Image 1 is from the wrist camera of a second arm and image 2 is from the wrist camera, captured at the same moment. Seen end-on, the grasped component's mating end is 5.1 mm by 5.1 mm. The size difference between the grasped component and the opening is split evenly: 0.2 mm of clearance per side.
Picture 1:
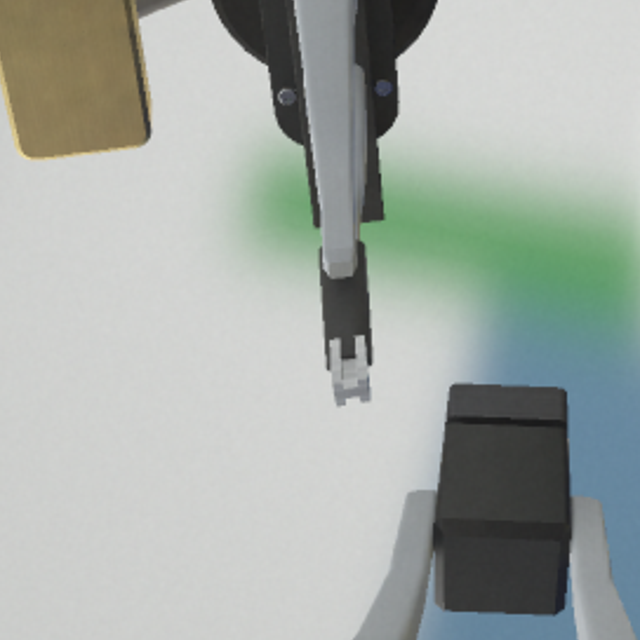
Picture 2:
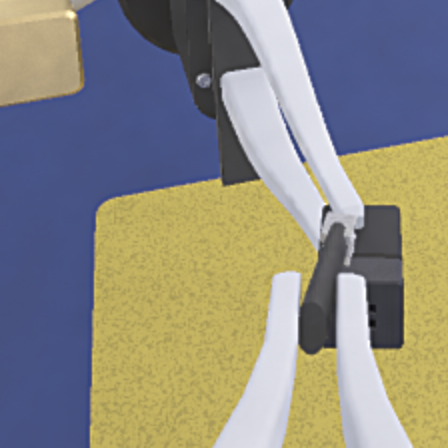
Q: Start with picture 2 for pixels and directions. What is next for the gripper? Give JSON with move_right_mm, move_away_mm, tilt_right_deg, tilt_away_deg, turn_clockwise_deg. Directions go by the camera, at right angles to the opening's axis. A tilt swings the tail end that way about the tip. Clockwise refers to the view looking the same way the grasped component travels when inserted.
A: {"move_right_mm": 3.9, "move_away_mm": 22.2, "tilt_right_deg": 6, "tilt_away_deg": 12, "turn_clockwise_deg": -3}
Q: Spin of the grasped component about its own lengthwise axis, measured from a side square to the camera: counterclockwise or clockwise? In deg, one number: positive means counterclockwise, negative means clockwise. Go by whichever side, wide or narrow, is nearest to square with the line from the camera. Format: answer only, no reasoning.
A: 13
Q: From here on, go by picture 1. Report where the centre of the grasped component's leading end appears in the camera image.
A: (351, 392)
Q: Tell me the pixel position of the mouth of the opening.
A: (506, 426)
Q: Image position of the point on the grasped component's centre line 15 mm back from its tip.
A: (346, 317)
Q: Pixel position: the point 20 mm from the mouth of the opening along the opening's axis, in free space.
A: (510, 332)
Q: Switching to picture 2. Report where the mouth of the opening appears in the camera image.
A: (359, 316)
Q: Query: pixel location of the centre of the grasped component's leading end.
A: (341, 226)
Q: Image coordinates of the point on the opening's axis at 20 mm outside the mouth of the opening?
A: (357, 408)
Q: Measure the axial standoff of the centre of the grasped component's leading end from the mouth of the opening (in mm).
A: 2.4
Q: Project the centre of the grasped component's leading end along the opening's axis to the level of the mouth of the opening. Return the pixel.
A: (342, 217)
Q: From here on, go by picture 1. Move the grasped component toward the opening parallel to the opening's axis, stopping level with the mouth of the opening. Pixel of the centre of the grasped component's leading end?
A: (348, 405)
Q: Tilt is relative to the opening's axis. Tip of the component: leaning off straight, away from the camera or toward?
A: Away
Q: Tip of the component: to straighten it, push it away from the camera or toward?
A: Toward
